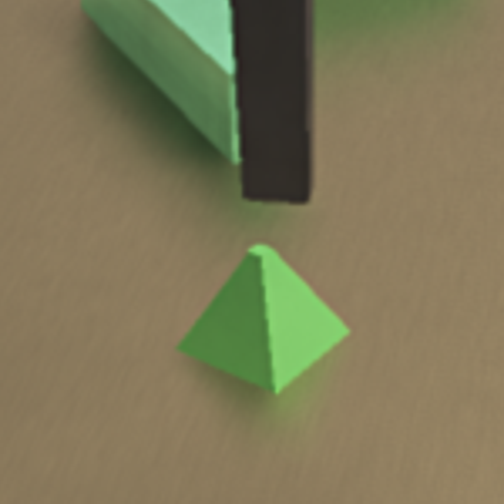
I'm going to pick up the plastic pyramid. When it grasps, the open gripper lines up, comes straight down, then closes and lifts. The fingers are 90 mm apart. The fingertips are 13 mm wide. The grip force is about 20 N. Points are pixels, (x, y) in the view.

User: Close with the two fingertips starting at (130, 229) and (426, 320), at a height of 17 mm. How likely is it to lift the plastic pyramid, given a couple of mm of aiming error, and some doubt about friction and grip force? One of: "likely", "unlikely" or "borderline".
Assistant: borderline
